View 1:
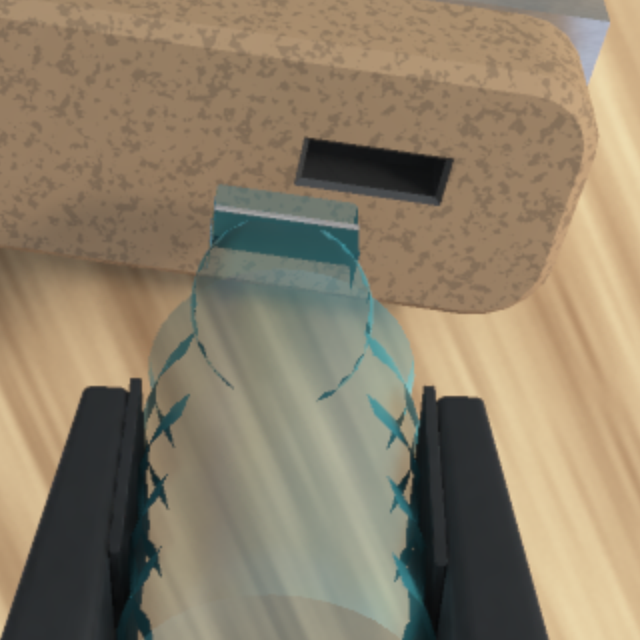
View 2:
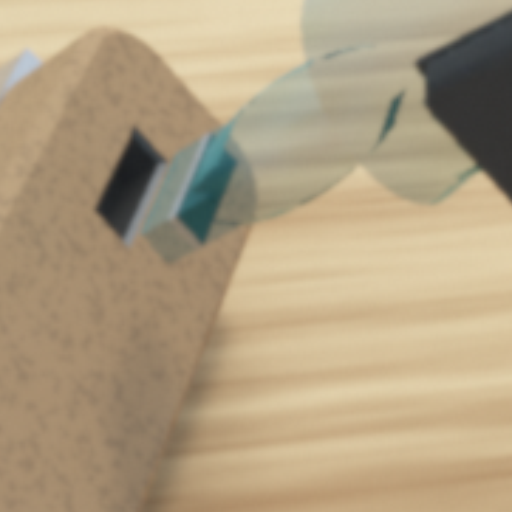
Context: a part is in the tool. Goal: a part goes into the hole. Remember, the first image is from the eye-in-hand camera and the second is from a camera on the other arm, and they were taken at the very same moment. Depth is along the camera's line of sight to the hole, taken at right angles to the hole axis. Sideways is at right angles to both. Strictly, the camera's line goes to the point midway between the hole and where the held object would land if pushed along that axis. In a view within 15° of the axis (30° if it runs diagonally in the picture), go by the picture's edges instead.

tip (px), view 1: [283, 210]
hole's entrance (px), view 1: [373, 172]
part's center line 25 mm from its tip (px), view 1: [280, 371]
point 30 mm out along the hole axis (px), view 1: [383, 355]
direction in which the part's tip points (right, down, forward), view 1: [0.09, -0.67, 0.74]
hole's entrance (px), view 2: [132, 185]
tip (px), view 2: [171, 208]
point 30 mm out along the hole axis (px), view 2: [362, 47]
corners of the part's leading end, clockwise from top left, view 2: [175, 155], [201, 183], [167, 262], [140, 234]
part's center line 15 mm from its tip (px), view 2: [290, 141]
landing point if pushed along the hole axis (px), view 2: [112, 242]
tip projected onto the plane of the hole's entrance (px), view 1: [284, 165]
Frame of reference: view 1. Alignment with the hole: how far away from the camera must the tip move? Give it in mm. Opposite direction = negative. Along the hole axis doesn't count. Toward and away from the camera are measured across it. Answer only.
1.2
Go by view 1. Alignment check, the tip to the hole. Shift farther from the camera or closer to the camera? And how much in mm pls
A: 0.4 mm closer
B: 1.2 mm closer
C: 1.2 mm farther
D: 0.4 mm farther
C
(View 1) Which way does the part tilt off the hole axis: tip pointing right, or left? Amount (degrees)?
0 degrees
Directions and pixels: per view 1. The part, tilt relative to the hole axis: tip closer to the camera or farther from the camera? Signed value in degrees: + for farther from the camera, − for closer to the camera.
0
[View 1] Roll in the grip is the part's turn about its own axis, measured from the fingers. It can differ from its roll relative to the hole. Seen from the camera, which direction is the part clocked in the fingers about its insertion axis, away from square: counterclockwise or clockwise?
clockwise
